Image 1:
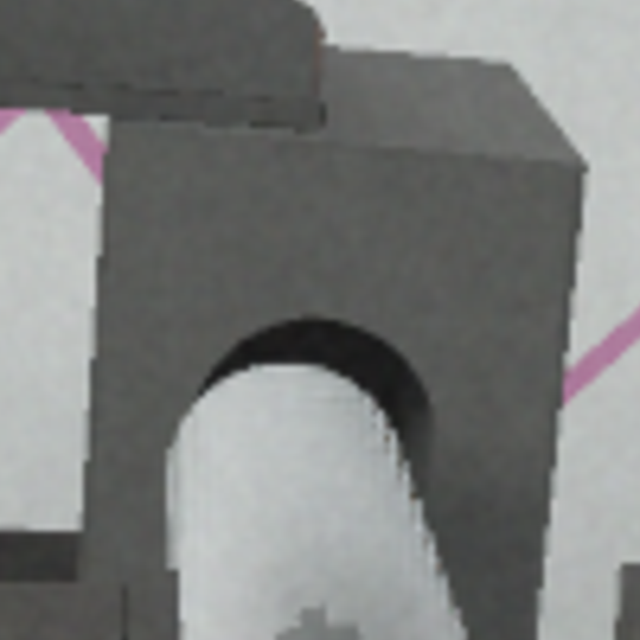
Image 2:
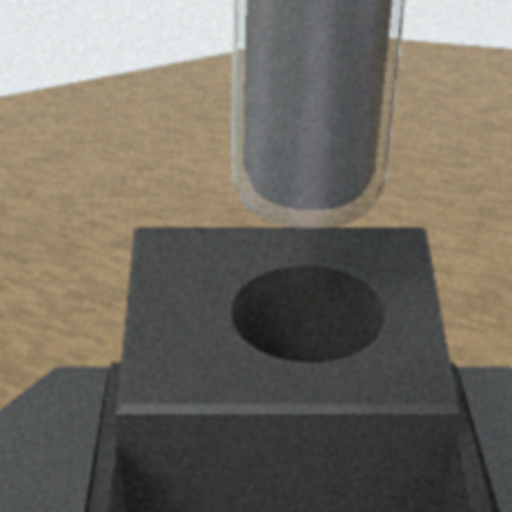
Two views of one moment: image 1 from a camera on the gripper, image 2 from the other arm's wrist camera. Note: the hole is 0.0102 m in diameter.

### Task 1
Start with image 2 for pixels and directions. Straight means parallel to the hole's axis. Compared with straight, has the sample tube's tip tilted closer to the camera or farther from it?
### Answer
Closer to the camera.

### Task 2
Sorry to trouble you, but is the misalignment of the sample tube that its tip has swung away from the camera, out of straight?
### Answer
No

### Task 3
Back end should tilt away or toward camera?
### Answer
toward

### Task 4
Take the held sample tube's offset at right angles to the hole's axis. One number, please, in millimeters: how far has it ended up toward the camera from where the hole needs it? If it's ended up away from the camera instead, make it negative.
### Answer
+1.3 mm

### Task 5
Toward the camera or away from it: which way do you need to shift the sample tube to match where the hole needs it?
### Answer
Away

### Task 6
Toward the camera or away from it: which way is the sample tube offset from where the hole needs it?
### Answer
Toward
